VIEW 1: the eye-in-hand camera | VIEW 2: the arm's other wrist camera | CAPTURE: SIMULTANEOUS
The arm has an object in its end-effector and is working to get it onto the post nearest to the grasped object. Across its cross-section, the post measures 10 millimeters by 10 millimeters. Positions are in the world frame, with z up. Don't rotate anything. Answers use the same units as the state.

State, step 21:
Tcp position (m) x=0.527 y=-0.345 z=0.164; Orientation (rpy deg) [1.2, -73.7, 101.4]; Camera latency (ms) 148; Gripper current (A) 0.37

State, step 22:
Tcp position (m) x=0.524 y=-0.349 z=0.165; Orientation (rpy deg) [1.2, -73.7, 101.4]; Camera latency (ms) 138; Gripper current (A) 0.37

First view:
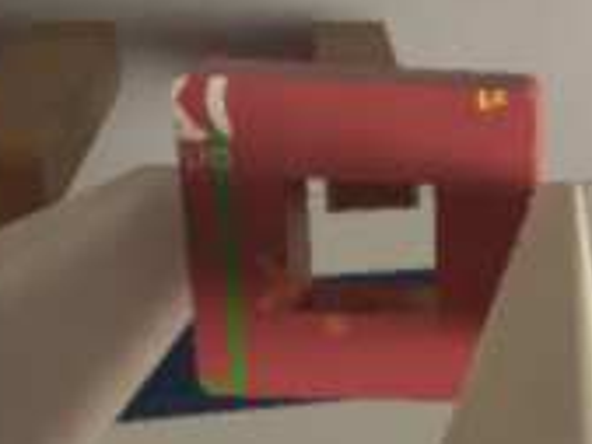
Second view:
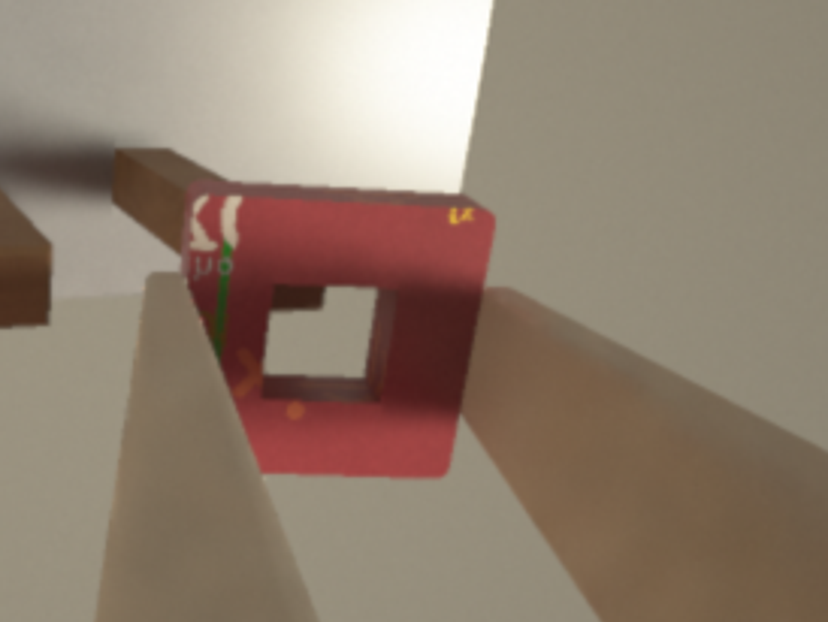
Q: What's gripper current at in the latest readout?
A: 0.37 A

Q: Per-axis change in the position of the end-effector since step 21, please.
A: x=-0.003 y=-0.004 z=0.001

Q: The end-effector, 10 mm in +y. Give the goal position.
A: x=0.524 y=-0.339 z=0.165
